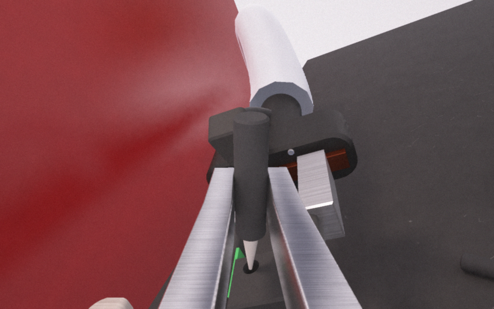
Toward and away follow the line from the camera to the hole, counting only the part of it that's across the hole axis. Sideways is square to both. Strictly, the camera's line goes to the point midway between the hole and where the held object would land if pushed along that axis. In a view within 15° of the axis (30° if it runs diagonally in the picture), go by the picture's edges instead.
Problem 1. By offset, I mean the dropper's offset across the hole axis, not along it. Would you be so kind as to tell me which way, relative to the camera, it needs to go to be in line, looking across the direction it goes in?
Away from the camera

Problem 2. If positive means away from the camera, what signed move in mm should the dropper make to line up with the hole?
+2.1 mm

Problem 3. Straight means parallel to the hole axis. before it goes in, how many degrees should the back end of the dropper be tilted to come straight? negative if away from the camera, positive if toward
-9°

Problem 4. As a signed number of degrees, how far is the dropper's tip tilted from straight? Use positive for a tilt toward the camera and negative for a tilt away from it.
-9°

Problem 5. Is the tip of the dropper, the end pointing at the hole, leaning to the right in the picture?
No

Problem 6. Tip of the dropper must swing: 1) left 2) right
2
